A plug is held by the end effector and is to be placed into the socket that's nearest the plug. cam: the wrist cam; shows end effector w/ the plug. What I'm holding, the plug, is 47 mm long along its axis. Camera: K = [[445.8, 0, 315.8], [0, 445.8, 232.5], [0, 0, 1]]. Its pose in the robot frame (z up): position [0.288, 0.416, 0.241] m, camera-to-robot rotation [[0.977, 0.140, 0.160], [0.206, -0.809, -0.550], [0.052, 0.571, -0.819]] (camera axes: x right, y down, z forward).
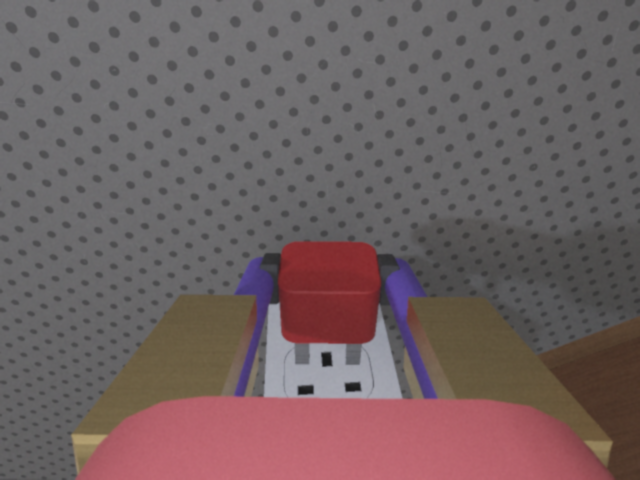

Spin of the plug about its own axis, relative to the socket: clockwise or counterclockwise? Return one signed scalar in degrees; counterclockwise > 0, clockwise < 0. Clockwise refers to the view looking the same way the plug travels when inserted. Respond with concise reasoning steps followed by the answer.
Across its leading end, its midline runs from [296, 344] to [358, 345]
Matched to the socket, that would run from [296, 346] to [358, 343]
So it's rolled about 4° clockwise
Answer: -4
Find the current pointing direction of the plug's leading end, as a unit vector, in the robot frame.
[0.20, -0.98, 0.00]
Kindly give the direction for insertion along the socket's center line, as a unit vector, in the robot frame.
[0.23, -0.97, 0.00]
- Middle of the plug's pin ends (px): [327, 344]
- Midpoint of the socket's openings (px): [327, 371]
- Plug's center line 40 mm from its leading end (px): [328, 278]
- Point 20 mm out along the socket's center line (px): [327, 343]
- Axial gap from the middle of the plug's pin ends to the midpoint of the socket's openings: 19.1 mm
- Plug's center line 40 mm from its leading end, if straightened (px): [325, 278]
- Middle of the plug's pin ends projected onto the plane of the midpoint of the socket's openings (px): [327, 371]
